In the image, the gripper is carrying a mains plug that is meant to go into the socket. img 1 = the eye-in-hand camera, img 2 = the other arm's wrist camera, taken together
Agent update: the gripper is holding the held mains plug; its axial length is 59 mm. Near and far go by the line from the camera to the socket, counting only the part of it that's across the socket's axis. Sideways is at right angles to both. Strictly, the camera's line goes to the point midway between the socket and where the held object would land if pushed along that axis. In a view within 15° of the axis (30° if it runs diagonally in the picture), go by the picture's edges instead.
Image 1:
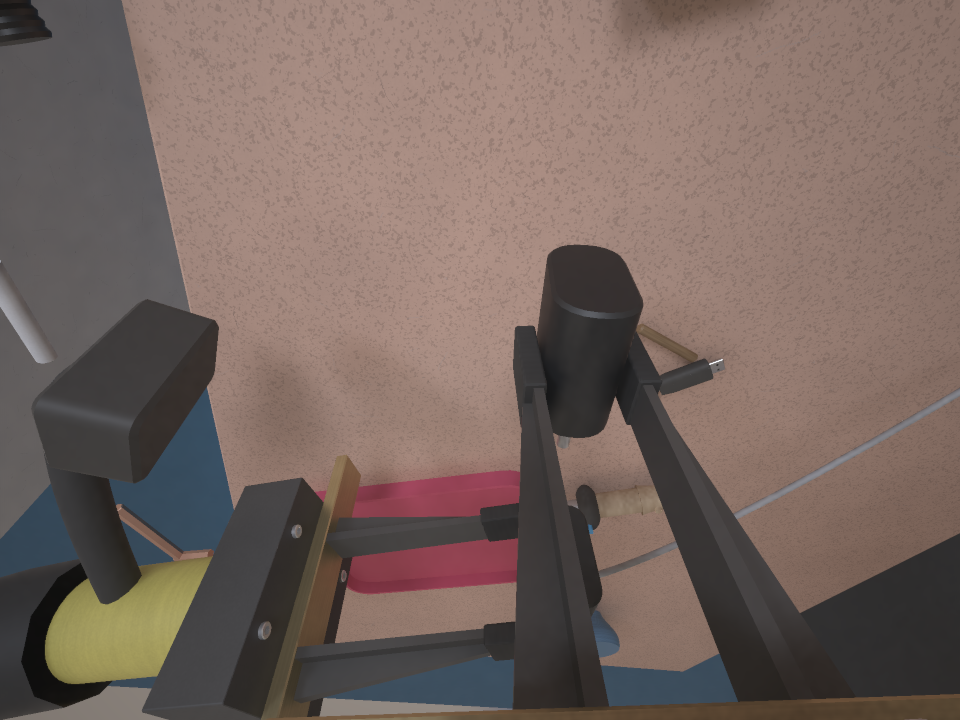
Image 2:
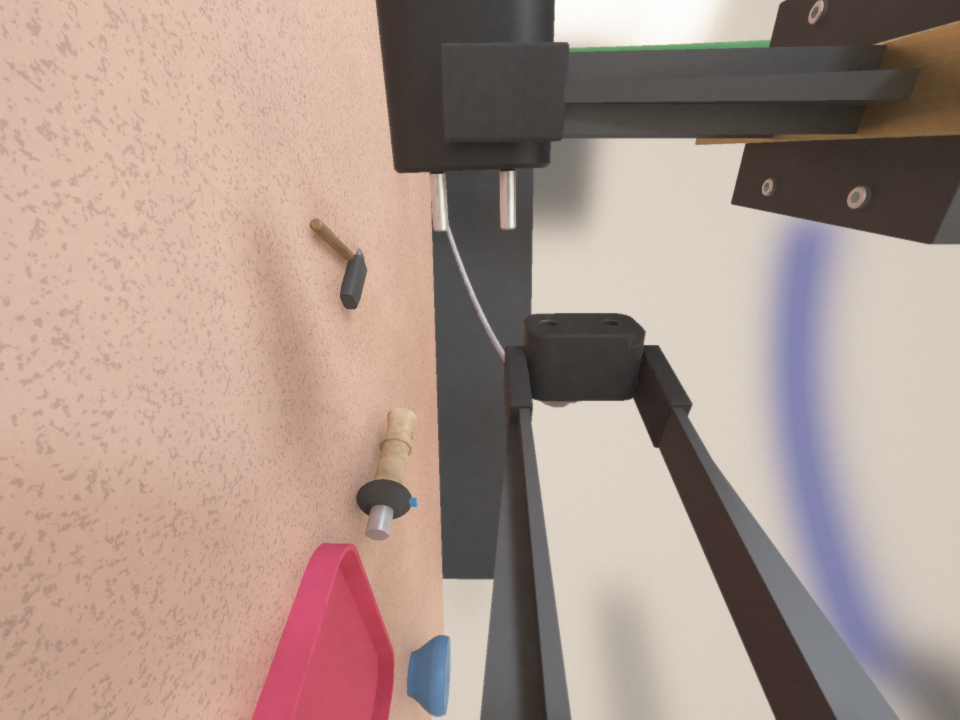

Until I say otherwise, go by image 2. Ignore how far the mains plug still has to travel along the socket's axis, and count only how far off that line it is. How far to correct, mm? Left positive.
-31.9 mm
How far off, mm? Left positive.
31.9 mm
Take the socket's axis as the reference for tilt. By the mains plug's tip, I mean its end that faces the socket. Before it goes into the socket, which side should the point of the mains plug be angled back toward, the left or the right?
It should be angled back toward the left.
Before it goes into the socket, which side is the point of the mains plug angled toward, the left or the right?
It's angled toward the right.
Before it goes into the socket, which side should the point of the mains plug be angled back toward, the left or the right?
It should be angled back toward the left.
